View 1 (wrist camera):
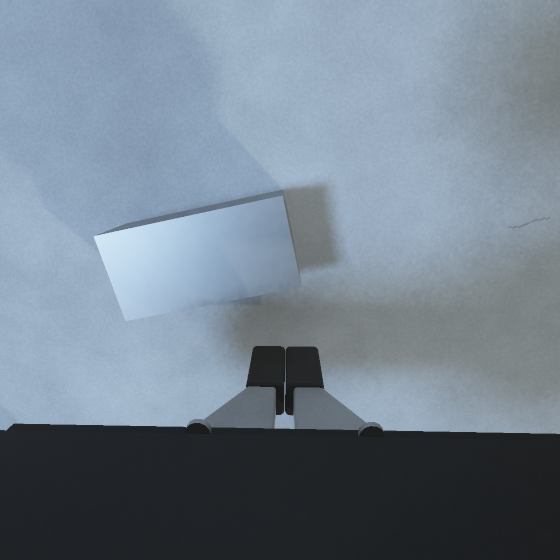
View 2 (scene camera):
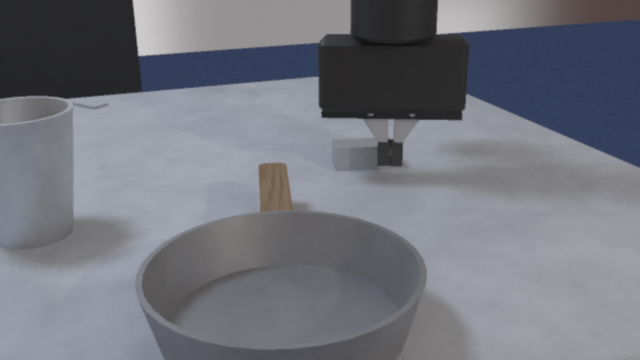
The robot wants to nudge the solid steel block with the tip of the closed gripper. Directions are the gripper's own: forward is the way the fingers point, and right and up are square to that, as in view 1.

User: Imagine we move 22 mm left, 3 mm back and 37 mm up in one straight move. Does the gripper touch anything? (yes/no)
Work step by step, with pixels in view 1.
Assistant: Path of the gripper's tip: (285, 359) to (211, 255)
Height above the table: 14 mm to 17 mm
After 22 mm, a finger hits the solid steel block at (218, 295).
Answer: yes
